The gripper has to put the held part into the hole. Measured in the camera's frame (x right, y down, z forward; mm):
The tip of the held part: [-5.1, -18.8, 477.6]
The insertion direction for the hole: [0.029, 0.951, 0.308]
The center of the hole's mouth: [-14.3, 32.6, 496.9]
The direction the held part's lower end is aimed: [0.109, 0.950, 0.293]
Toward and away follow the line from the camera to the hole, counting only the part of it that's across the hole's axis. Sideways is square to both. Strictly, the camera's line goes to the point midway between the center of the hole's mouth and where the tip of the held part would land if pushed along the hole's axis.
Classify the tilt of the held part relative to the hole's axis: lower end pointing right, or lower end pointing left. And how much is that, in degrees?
right, 4.6°

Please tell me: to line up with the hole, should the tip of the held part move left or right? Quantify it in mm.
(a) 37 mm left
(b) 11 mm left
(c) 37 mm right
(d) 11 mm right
b

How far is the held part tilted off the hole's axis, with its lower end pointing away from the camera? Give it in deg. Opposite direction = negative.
-0.9

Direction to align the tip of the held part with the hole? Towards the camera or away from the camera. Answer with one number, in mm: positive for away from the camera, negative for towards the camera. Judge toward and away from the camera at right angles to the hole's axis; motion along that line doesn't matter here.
3
